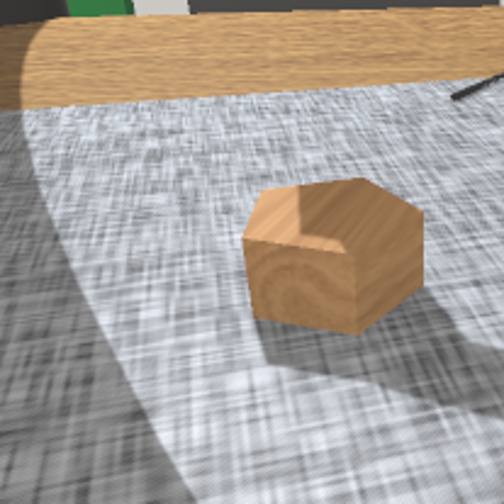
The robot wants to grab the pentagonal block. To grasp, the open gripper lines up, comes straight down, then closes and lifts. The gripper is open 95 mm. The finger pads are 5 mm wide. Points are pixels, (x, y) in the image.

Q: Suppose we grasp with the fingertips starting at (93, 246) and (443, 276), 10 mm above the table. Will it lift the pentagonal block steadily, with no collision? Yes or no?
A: Yes
